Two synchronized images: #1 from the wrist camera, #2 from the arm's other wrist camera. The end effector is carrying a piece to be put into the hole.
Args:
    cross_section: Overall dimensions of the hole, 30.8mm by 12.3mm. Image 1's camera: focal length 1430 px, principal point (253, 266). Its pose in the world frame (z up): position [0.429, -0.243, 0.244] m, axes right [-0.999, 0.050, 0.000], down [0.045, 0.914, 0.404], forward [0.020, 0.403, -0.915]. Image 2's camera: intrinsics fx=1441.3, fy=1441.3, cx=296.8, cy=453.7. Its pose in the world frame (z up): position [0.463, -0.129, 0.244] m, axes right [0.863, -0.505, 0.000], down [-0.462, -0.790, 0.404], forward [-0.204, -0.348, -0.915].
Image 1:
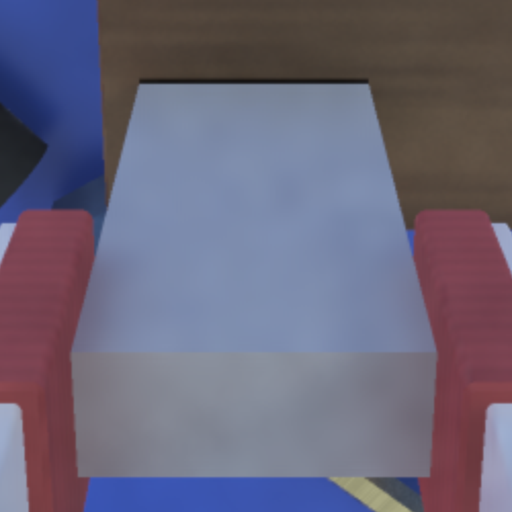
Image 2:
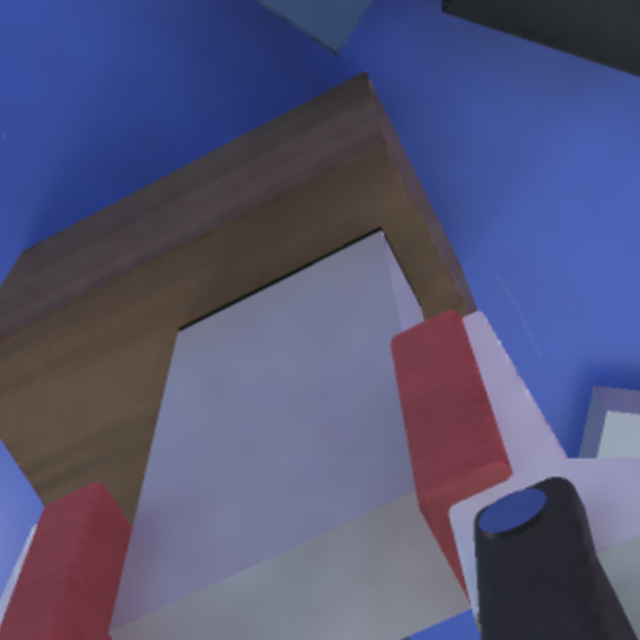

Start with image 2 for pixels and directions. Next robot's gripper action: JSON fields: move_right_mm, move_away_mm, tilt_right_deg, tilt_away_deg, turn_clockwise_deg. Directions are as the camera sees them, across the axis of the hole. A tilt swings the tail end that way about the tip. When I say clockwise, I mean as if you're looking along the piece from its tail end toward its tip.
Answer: {"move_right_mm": 0.0, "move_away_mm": 0.0, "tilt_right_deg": 0, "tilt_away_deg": 0, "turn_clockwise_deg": 0}
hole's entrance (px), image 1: (253, 122)
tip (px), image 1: (253, 126)
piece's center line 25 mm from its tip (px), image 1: (253, 192)
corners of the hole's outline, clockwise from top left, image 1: (139, 79), (368, 79), (365, 165), (142, 165)
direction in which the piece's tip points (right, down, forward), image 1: [0.00, -0.40, 0.91]
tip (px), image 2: (299, 320)
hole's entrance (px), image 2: (299, 316)
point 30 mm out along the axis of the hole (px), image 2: (299, 398)
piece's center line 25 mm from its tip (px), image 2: (299, 388)
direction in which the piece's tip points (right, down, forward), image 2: [0.00, -0.40, 0.91]
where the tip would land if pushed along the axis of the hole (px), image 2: (299, 316)
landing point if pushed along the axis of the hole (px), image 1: (253, 122)
